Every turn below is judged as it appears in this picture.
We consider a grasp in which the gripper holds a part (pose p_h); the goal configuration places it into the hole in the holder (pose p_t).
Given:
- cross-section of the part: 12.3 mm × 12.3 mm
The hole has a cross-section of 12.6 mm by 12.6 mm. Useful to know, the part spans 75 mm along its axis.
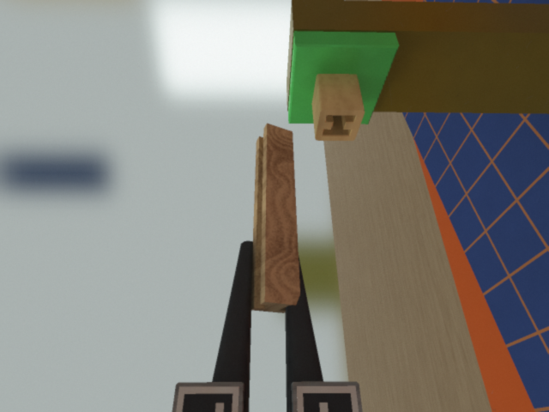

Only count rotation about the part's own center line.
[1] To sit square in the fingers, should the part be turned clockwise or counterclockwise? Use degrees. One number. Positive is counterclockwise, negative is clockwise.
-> 23
